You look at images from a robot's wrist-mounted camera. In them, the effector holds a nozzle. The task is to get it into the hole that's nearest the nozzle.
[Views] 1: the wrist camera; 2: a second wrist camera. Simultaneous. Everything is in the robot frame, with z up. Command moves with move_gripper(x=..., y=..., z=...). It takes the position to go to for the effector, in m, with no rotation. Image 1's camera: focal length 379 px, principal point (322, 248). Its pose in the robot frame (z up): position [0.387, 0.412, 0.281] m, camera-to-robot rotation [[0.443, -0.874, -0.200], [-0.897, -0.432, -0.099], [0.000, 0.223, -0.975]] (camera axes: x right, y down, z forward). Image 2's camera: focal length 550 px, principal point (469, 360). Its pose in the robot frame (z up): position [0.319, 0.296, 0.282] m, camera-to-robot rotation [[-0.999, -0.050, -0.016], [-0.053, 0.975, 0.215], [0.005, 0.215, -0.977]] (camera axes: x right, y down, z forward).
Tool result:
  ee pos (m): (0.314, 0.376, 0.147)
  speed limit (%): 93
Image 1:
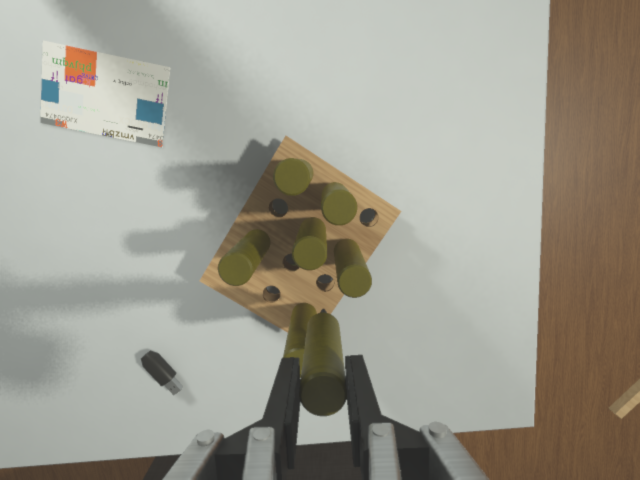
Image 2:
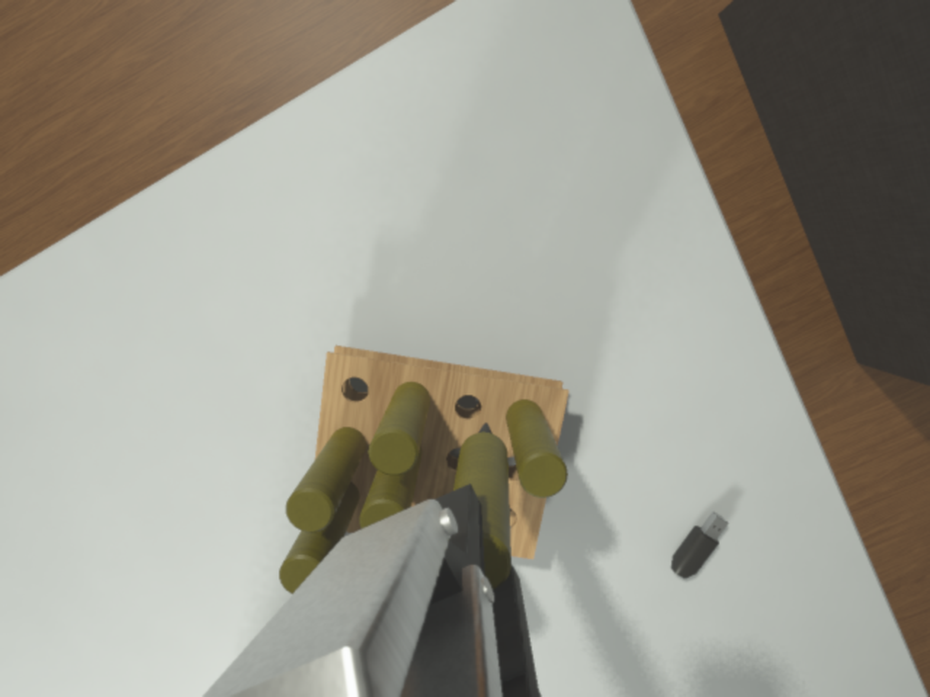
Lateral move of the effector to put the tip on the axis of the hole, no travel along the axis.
move_gripper(x=0.321, y=0.378, z=0.147)
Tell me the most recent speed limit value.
93%
